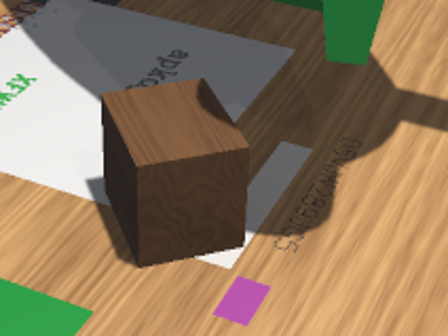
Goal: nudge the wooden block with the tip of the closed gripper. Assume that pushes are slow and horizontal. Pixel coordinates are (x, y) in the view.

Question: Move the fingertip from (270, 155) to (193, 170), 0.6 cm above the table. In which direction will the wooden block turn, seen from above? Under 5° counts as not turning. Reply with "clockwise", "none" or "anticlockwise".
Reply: anticlockwise
